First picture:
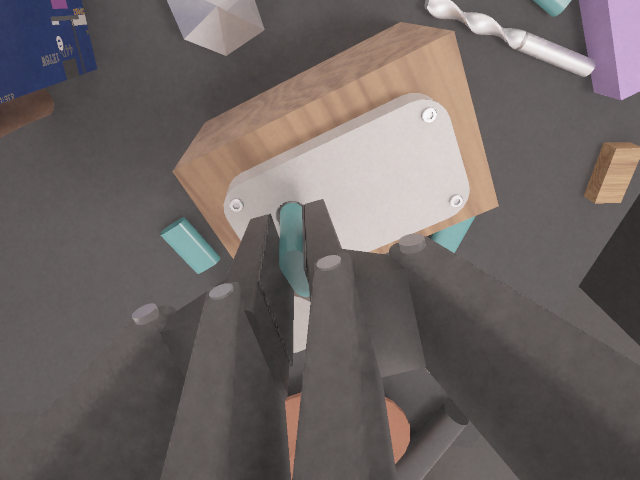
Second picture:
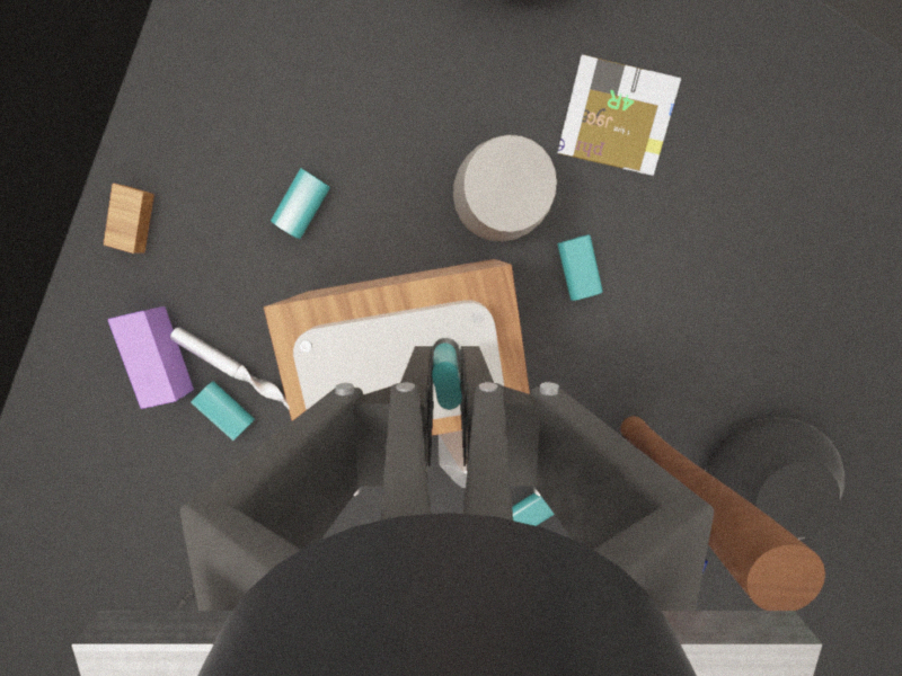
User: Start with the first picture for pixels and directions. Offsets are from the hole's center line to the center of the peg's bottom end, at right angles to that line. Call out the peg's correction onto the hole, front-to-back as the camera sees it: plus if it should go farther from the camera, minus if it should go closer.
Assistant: +1 mm
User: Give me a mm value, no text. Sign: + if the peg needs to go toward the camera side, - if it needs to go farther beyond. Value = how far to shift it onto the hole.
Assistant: -1
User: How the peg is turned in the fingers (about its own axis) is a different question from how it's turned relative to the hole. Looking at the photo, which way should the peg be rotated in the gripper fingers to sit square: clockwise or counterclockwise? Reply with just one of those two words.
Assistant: clockwise
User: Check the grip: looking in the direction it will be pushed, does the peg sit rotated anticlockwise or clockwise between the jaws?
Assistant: It sits rotated anticlockwise between the jaws.
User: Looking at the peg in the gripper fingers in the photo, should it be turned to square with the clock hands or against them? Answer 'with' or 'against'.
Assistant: with
